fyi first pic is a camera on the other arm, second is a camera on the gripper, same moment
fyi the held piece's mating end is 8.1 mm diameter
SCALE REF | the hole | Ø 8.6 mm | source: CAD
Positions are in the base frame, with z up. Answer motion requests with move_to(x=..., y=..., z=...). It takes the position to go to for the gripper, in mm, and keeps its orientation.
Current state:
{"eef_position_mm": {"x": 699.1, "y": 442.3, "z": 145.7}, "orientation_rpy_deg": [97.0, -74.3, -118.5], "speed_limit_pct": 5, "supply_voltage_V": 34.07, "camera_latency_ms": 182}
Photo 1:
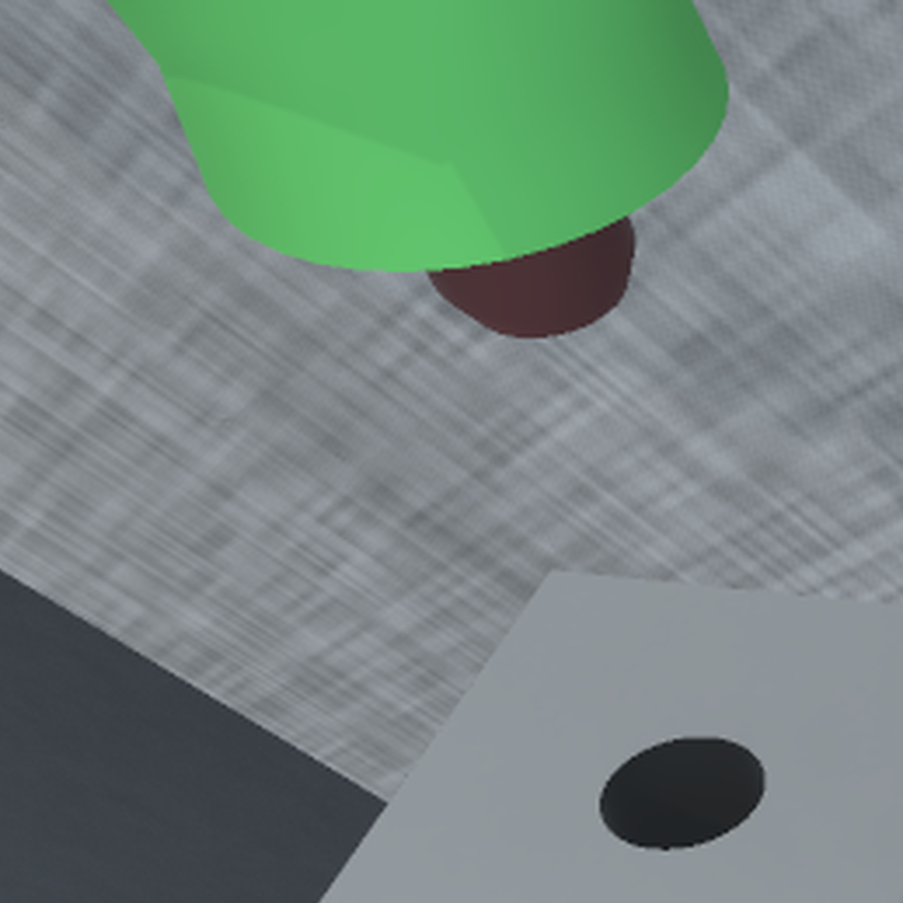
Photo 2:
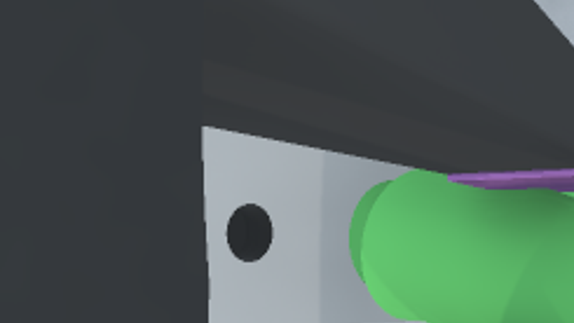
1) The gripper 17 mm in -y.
move_to(x=699.1, y=425.3, z=145.7)
